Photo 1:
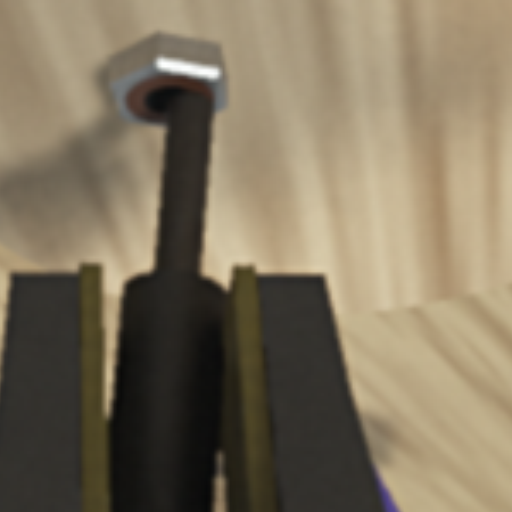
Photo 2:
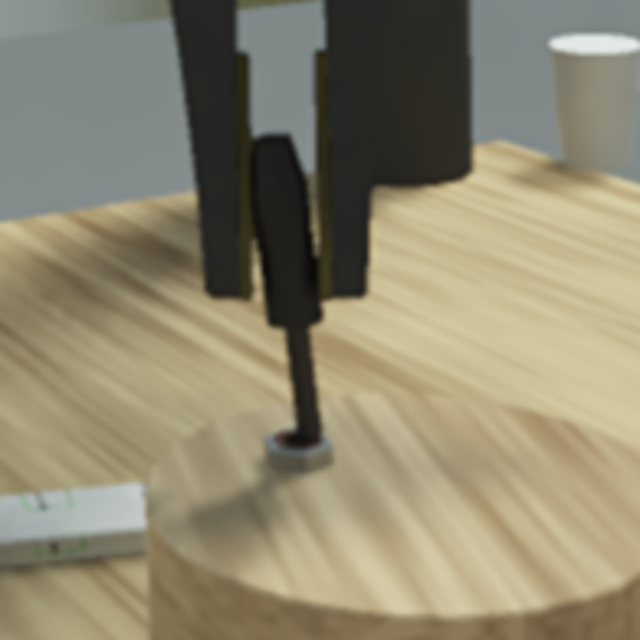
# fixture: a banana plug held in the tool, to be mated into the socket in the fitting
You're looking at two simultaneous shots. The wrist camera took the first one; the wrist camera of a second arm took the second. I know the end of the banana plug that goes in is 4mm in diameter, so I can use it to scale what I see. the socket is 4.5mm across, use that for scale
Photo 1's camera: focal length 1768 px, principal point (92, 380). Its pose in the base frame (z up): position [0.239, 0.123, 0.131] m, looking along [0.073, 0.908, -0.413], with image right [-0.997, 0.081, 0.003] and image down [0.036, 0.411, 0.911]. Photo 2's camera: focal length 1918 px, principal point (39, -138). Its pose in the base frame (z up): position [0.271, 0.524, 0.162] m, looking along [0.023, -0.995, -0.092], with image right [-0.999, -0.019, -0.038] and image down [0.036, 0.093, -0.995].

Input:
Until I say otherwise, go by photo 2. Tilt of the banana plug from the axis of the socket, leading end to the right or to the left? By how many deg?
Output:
5° right
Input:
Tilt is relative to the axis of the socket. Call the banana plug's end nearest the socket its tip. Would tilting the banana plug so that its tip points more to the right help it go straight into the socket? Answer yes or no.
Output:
no
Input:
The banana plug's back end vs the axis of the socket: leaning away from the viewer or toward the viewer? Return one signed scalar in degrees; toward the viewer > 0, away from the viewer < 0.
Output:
+2
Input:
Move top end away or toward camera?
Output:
away
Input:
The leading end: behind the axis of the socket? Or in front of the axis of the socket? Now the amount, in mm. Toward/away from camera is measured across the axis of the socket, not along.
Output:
0.5 mm behind
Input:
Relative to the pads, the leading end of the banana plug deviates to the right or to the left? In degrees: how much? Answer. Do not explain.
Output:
6° right
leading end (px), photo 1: (191, 99)
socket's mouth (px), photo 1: (169, 99)
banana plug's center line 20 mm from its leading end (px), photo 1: (173, 316)
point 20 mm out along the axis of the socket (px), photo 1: (175, 314)
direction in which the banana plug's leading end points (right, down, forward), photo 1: [0.09, -0.92, 0.39]
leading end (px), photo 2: (310, 436)
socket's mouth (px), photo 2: (298, 439)
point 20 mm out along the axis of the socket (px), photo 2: (294, 307)
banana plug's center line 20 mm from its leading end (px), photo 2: (293, 306)
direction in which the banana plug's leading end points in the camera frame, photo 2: [0.14, 0.98, 0.11]
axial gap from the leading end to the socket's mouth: 0.3 mm
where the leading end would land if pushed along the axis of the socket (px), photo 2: (310, 438)
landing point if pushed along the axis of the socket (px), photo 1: (191, 96)
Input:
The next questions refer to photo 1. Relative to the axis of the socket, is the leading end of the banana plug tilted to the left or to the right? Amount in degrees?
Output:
6° right
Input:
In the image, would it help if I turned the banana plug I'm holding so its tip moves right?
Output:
No
